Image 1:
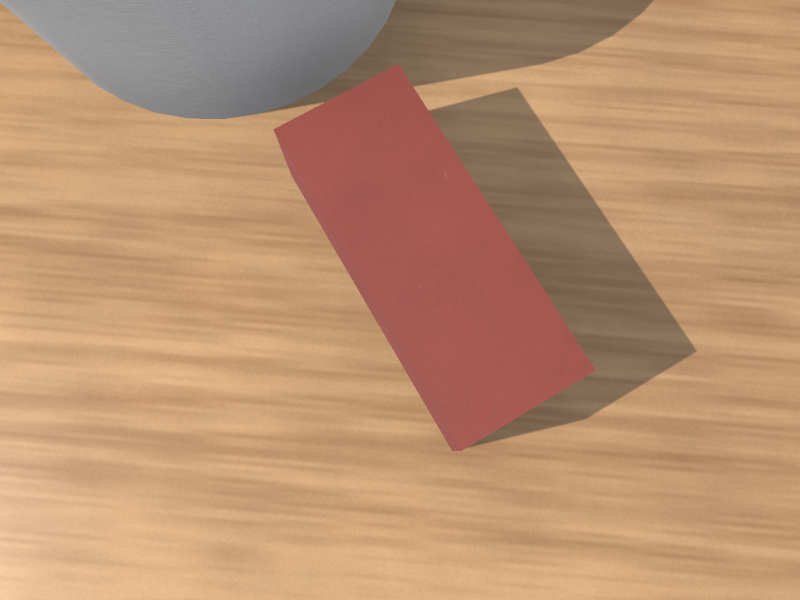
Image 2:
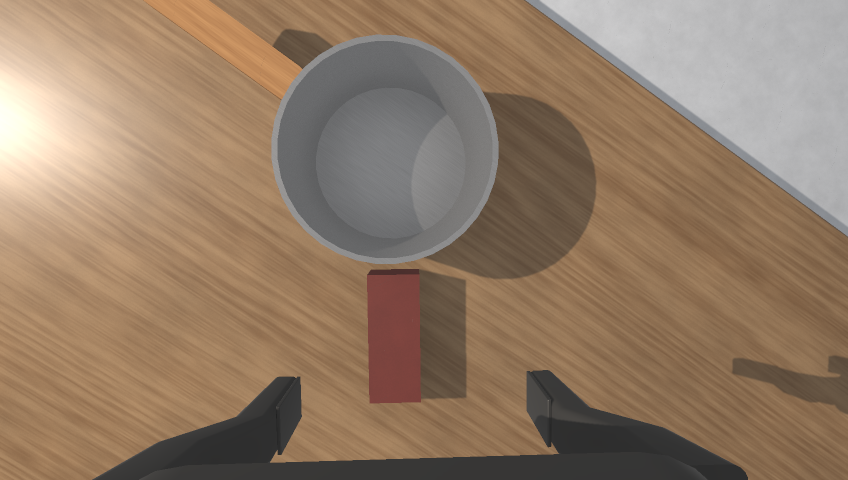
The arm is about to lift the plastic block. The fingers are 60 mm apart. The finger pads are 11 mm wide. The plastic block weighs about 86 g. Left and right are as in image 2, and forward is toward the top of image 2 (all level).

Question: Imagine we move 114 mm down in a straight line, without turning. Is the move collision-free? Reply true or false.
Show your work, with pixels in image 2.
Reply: Path of the gripper's tip: [414, 393] to [413, 303]
Height above the table: 211 mm to 97 mm
Nothing is in the way.
Answer: true
